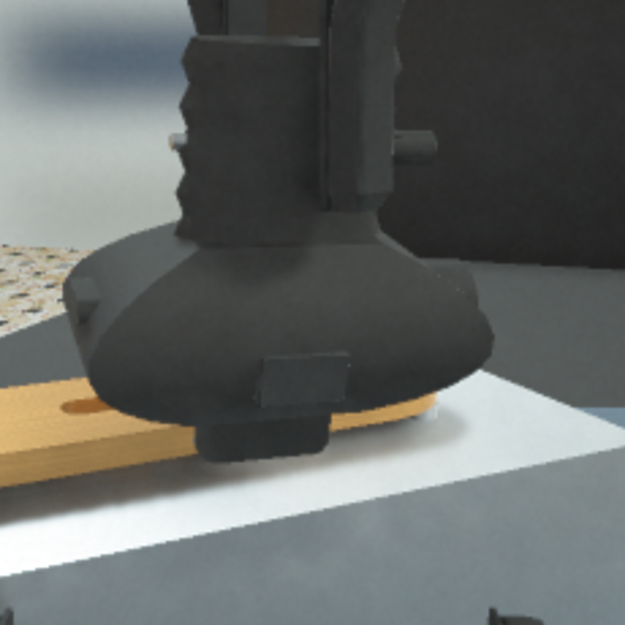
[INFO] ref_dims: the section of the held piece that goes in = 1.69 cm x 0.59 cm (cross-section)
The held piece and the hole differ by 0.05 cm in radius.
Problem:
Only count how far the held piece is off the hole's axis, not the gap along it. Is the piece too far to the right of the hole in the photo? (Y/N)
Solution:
Y

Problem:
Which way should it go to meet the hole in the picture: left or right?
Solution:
Left

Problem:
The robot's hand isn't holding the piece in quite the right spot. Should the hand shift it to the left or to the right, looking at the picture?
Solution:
It should shift it to the left.

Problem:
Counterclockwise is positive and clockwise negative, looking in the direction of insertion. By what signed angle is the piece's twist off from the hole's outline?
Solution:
-7°

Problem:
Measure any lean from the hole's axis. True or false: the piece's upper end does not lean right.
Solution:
false

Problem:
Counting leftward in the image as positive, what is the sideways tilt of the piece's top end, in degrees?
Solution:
-4°

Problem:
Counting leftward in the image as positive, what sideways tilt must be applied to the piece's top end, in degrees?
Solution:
4°

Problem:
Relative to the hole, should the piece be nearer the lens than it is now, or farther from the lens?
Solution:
Farther

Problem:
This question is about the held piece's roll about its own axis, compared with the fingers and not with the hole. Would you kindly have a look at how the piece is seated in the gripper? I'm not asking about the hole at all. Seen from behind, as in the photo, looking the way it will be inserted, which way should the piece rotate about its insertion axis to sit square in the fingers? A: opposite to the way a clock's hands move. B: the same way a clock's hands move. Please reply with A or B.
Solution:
A

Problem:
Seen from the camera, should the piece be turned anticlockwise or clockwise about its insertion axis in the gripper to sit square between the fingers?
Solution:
Anticlockwise

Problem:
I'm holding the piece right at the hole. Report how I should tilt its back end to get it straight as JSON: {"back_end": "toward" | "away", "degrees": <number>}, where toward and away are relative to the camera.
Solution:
{"back_end": "away", "degrees": 10}
